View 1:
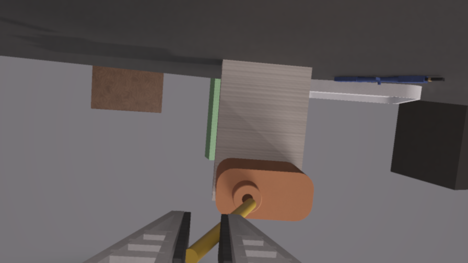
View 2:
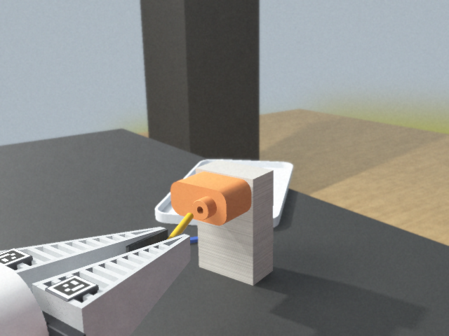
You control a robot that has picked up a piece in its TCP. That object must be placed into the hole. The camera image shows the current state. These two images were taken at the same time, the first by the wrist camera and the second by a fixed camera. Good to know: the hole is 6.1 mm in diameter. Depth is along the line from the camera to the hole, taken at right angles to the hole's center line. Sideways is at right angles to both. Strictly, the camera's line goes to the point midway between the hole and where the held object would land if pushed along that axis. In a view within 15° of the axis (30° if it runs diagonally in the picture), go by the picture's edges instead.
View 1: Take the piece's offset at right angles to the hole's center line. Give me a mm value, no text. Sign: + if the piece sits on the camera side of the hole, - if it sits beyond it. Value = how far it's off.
0.9
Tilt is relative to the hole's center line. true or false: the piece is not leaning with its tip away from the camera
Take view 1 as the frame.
false
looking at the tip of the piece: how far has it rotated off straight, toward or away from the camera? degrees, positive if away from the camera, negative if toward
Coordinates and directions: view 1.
+9.5°
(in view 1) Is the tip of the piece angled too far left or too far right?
Too far right
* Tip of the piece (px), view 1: (250, 203)
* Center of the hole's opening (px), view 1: (247, 199)
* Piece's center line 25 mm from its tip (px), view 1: (232, 219)
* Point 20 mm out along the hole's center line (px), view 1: (251, 212)
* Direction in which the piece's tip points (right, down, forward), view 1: [0.36, -0.07, 0.93]
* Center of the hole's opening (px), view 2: (200, 210)
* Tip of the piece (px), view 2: (190, 216)
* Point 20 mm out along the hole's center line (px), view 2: (182, 218)
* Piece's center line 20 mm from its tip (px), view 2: (182, 226)
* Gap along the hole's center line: 10.9 mm
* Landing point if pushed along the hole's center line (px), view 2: (199, 211)
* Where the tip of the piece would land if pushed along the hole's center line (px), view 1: (248, 197)
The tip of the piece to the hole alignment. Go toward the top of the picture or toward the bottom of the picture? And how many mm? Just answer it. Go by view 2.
0.8 mm up
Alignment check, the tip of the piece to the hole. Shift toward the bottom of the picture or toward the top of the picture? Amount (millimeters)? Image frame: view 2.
0.8 mm up
